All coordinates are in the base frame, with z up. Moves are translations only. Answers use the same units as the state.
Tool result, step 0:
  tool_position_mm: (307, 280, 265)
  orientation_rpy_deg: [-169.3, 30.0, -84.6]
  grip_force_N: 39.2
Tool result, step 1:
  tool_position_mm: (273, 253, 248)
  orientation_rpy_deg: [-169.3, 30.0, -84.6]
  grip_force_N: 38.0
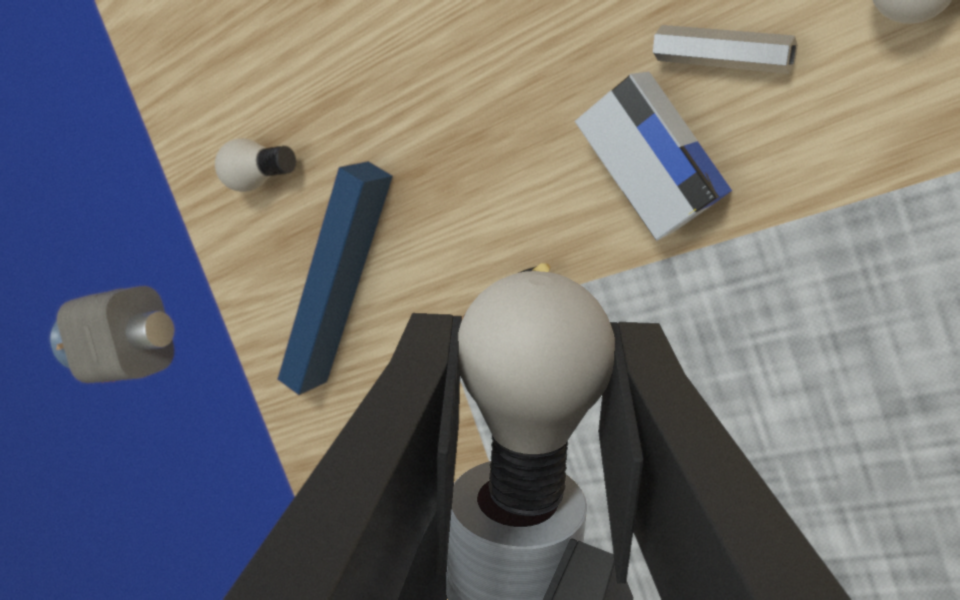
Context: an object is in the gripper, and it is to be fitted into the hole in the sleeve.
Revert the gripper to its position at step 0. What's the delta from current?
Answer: (34, 27, 17)
